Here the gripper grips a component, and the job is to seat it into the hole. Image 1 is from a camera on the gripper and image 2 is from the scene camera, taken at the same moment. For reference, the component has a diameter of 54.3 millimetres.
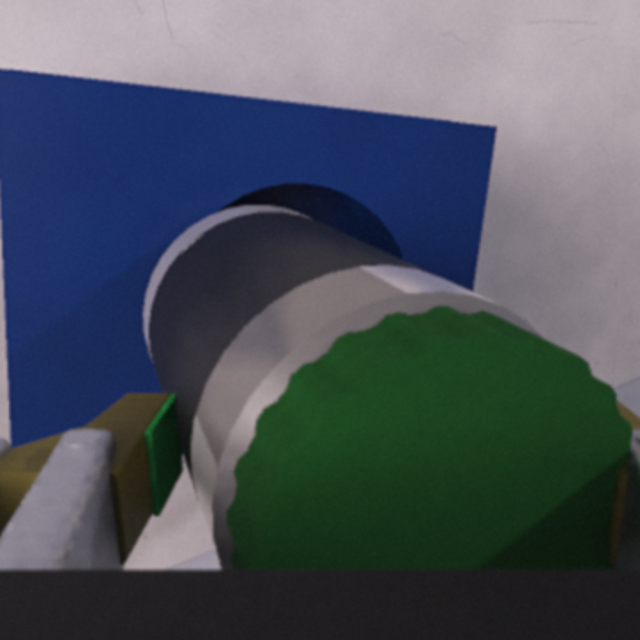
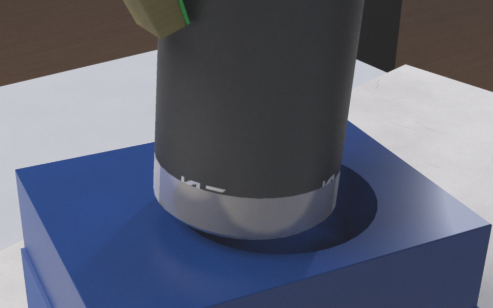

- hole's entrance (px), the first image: (296, 306)
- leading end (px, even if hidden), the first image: (256, 314)
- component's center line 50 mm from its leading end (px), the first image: (318, 382)
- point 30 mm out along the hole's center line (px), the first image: (327, 340)
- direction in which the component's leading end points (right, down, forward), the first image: [-0.37, -0.29, 0.88]
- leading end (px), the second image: (244, 194)
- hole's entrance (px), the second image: (275, 196)
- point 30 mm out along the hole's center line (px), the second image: (279, 107)
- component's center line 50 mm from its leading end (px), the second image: (258, 33)
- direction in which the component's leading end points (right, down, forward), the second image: [-0.08, 0.90, 0.44]
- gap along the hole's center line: 3.9 mm
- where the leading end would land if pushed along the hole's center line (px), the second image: (244, 206)
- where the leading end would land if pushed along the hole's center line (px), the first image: (253, 310)
